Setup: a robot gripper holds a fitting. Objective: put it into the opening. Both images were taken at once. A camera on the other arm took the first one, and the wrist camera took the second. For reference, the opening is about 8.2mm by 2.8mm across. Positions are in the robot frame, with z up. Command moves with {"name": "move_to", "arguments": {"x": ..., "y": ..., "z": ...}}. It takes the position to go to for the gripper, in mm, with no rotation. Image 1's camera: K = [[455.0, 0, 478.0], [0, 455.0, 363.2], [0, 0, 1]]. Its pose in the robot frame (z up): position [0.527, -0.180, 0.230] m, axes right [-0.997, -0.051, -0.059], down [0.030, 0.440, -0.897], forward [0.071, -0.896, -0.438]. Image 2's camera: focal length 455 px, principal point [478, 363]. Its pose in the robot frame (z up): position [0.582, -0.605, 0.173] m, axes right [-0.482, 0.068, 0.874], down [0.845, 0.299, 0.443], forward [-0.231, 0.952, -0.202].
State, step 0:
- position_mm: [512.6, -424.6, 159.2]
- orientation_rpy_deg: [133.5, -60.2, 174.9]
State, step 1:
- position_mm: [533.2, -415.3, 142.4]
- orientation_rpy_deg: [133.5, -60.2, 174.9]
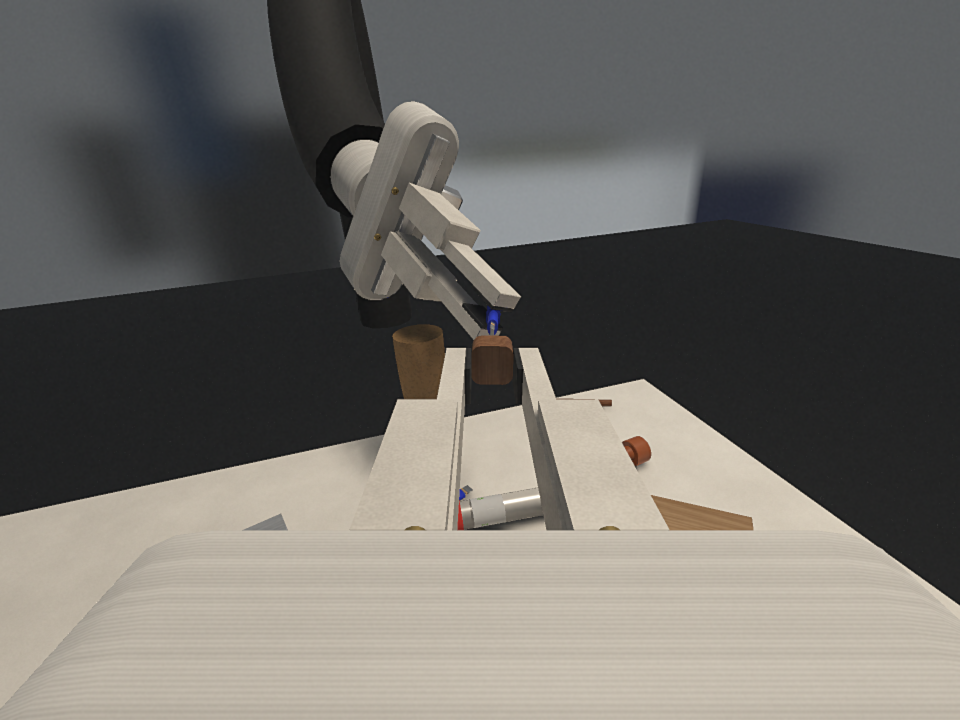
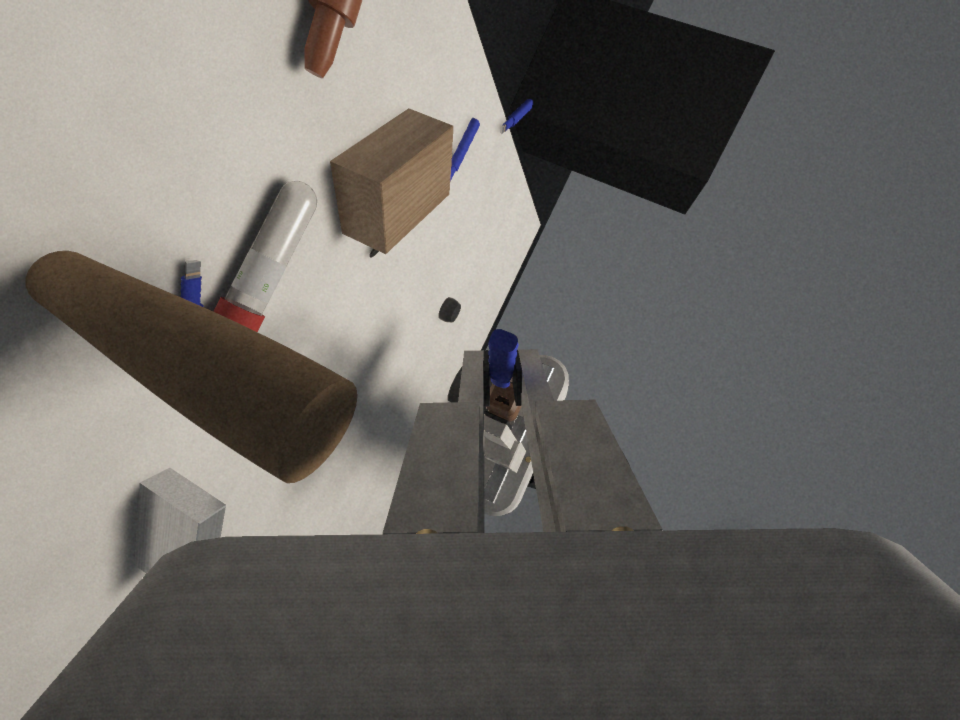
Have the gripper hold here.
{"name": "move_to", "arguments": {"x": 533.2, "y": -415.3, "z": 142.4}}
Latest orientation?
[133.5, -60.2, 174.9]
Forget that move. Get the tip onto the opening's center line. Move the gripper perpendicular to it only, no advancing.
{"name": "move_to", "arguments": {"x": 534.9, "y": -415.2, "z": 142.3}}
